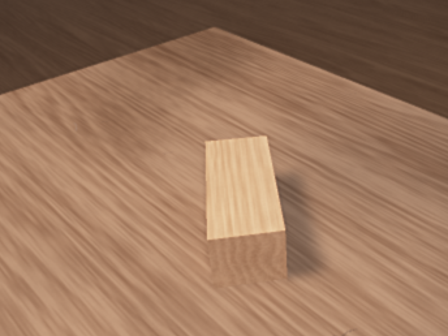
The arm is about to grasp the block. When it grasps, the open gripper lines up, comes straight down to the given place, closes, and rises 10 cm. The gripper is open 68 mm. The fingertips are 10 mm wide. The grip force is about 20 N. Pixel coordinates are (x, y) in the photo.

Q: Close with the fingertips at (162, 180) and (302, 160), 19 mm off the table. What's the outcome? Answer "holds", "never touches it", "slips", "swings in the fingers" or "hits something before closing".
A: holds
